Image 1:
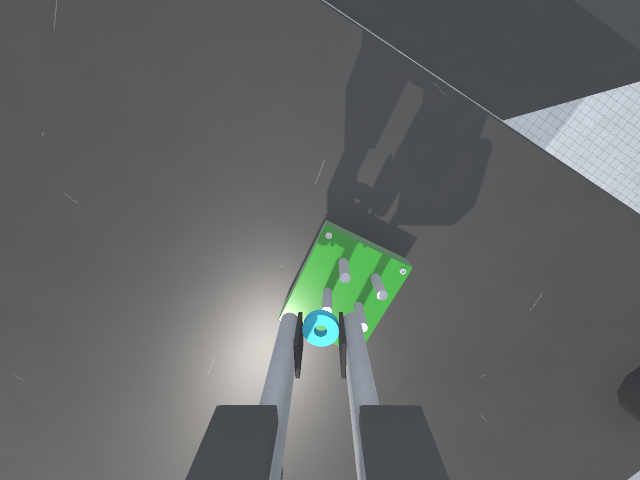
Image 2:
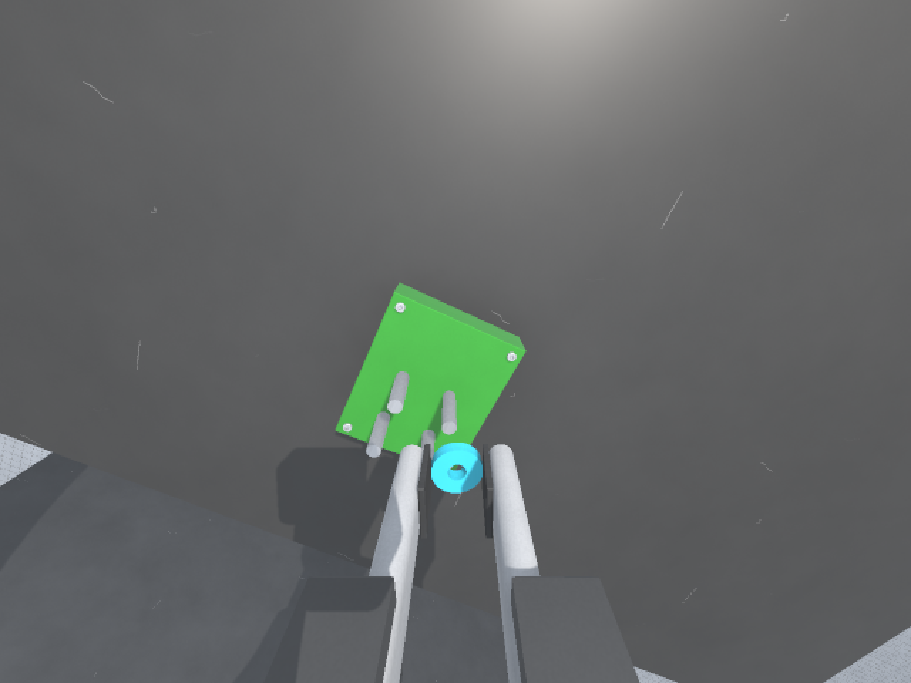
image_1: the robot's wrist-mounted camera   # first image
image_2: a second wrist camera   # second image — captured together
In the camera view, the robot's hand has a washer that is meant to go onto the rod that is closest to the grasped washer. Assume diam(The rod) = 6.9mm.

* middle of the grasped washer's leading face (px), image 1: (321,325)
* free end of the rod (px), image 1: (326,311)
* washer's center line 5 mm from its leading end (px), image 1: (320,330)
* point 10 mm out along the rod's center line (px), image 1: (326,320)
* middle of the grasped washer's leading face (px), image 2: (456,463)
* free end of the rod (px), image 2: (449,428)
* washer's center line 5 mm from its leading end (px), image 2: (457,471)
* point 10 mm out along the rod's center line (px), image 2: (449,441)
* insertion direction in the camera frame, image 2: [-0.02, -0.37, 0.93]
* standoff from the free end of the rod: 20.0 mm
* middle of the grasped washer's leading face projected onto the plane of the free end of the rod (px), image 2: (455,433)
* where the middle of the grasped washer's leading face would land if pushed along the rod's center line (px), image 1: (322,307)
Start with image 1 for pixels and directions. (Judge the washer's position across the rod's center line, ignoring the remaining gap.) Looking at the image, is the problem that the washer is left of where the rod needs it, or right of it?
It's left of it.
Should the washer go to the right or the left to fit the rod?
It should go to the right.
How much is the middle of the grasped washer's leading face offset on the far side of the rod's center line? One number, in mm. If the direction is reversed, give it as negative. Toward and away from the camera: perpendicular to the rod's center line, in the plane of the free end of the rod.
-2.8
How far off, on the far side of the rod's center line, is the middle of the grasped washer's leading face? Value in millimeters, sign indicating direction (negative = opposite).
-2.8
